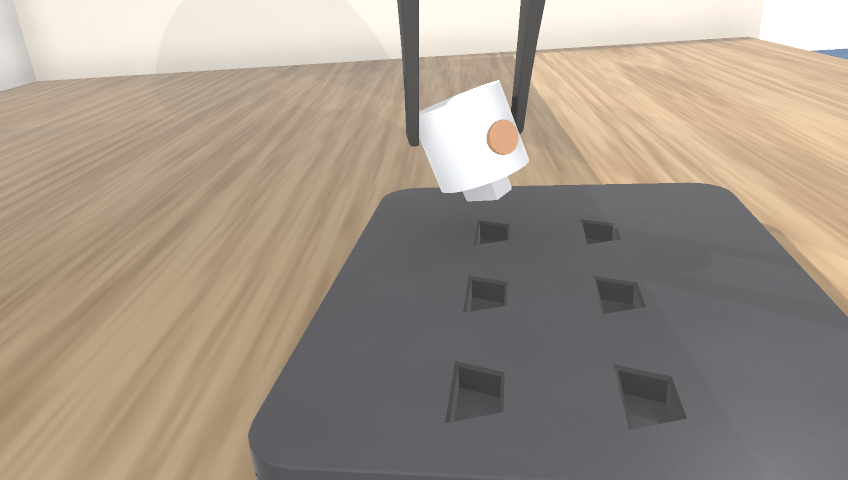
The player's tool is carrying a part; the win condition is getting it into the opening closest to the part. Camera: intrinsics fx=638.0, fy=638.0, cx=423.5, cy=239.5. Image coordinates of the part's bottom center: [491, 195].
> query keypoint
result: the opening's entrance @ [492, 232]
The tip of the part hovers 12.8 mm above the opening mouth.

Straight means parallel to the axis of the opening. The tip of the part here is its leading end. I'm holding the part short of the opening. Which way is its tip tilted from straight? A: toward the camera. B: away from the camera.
A
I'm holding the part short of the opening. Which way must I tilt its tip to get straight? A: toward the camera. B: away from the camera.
B
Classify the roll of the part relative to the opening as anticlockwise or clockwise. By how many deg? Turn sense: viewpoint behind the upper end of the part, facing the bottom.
Anticlockwise, 41 deg
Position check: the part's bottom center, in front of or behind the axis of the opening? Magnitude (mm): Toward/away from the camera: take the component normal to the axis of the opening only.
0.0 mm
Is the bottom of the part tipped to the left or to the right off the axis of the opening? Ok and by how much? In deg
Right, 20 deg
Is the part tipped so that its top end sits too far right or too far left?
left
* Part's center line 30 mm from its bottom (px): [457, 107]
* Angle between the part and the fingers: 35 deg
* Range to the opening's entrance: 21.2 cm
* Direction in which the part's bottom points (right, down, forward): [0.38, 0.89, 0.23]
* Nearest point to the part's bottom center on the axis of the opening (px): [491, 195]
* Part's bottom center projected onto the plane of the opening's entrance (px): [492, 232]
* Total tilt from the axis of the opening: 21 deg
